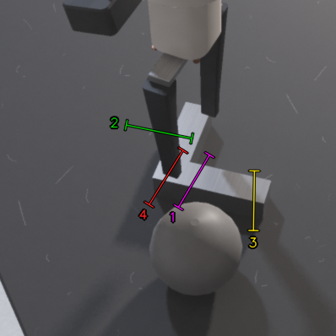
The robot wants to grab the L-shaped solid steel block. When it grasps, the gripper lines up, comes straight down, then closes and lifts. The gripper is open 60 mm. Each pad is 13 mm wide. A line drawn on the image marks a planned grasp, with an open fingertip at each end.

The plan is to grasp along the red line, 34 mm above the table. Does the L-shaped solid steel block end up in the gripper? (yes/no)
no
